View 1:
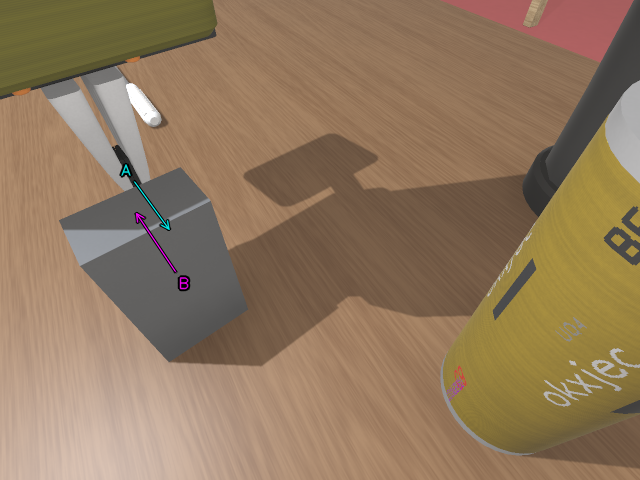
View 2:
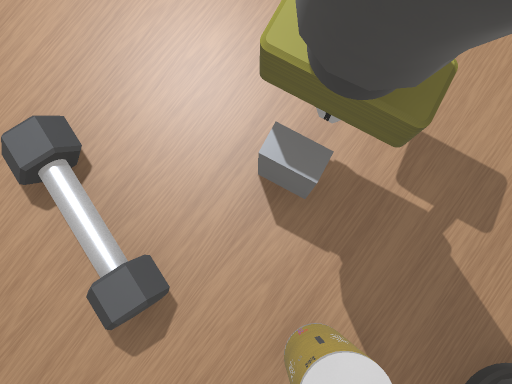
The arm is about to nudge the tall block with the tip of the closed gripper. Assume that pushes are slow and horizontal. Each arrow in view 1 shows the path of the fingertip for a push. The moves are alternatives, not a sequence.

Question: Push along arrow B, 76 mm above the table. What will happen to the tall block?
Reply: It starts to tip over.

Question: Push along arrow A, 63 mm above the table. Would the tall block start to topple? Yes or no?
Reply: Yes
